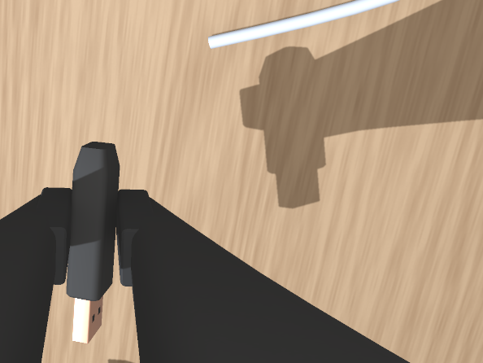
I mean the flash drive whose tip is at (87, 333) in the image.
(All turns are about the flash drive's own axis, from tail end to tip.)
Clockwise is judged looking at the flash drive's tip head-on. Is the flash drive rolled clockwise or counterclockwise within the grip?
Counterclockwise
